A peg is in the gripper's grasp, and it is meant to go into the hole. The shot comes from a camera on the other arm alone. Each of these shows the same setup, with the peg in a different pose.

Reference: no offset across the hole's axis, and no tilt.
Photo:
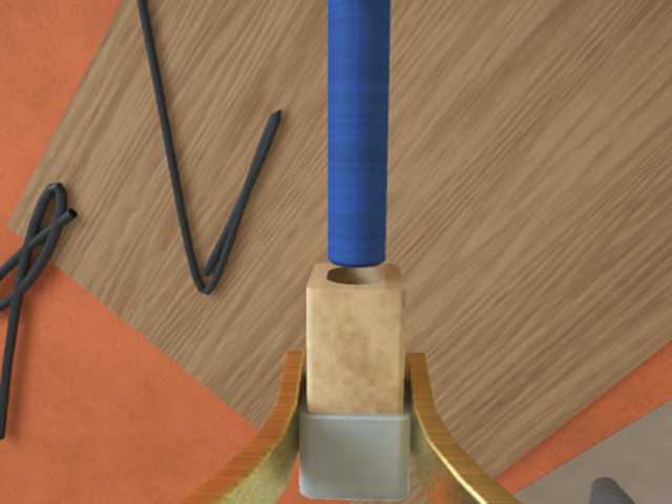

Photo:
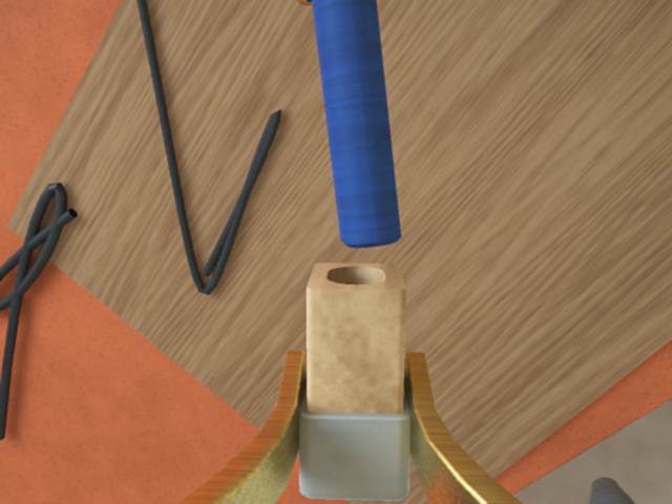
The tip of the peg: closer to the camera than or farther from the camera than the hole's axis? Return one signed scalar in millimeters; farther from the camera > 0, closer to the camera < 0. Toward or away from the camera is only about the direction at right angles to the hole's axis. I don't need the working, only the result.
1.0
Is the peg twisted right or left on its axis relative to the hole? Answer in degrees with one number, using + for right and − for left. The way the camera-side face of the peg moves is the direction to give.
9
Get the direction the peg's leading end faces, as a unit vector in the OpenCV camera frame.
[0.12, 0.98, 0.13]
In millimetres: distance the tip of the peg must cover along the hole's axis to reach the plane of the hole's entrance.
6.1 mm

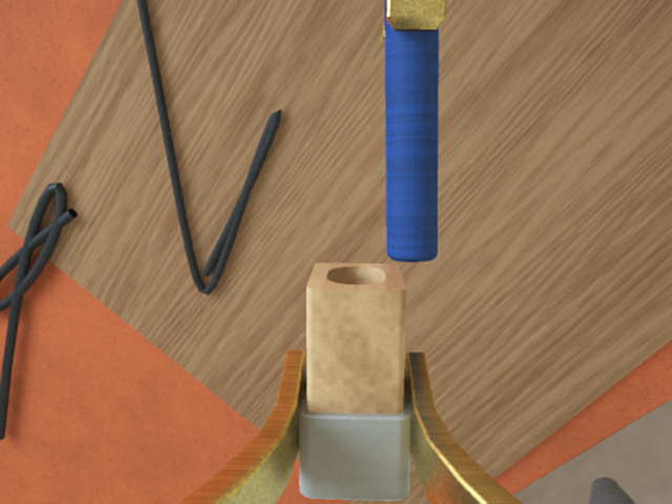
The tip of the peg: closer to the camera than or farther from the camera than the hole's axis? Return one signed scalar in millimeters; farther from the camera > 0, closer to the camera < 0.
17.6
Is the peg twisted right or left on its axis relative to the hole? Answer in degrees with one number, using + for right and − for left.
-1
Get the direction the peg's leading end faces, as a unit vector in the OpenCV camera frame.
[0.02, 0.99, 0.15]
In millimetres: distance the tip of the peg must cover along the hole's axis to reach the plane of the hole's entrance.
0.4 mm

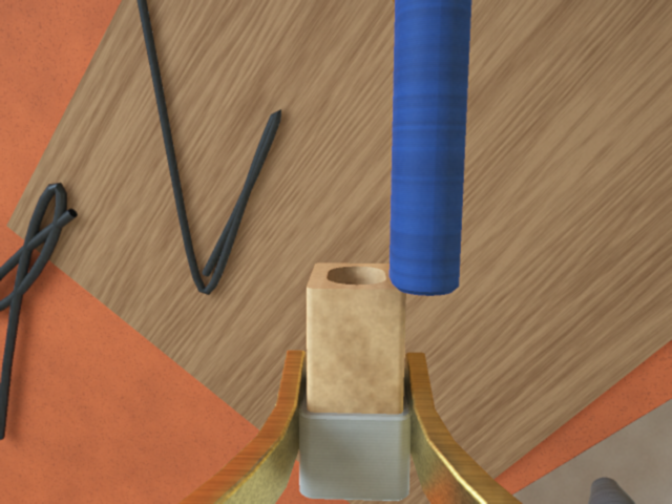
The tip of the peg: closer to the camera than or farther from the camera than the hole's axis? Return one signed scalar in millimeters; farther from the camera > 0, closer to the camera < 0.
-11.9
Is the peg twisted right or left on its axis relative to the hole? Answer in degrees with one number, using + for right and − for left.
2
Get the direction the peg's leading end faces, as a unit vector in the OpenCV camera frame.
[0.00, 0.98, 0.18]
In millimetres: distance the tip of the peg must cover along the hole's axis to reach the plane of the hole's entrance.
1.2 mm

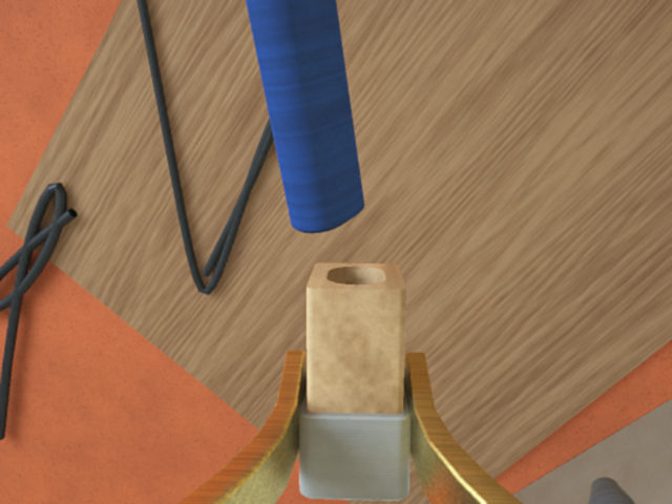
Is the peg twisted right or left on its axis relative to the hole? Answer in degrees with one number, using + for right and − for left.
-37
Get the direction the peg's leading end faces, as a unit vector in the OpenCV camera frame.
[0.15, 0.89, 0.42]
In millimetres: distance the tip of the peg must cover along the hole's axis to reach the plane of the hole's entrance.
10.8 mm
